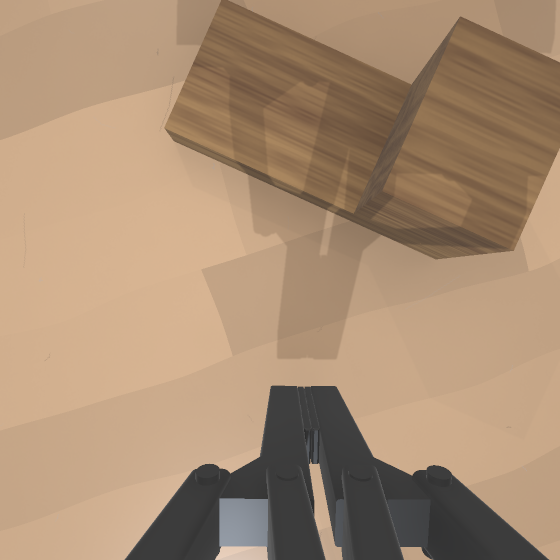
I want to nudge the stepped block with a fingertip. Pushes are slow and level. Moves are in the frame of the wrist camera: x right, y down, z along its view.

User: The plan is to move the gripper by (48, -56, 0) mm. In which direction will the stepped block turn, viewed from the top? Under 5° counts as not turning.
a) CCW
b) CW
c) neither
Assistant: a
